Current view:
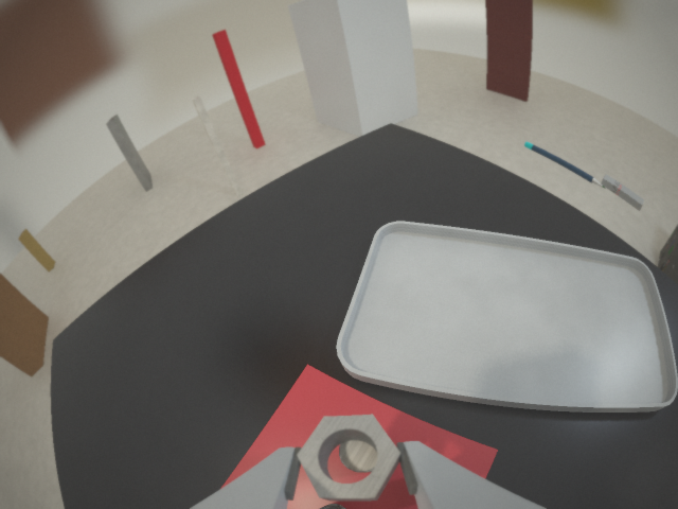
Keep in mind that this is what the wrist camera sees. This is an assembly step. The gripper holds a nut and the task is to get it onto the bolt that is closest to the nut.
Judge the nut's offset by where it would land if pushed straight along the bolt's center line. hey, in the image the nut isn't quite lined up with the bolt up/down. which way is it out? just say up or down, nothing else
down

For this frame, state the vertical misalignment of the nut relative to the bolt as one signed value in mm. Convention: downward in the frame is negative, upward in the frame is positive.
-4.8 mm

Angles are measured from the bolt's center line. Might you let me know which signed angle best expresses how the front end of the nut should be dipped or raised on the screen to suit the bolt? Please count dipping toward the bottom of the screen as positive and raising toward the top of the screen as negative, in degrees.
-9.5°

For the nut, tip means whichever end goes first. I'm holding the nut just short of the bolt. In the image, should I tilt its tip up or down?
Up

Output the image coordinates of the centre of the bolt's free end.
x=361, y=450

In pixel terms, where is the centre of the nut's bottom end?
x=353, y=464

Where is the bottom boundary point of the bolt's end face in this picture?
x=361, y=471

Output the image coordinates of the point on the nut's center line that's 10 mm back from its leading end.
x=349, y=458

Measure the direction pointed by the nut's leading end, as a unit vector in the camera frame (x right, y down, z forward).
[0.17, 0.75, 0.63]

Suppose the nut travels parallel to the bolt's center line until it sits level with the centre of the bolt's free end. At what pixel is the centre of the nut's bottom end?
x=354, y=464

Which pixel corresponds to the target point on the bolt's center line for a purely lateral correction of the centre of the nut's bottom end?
x=360, y=450

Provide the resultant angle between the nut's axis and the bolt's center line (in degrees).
9.5°
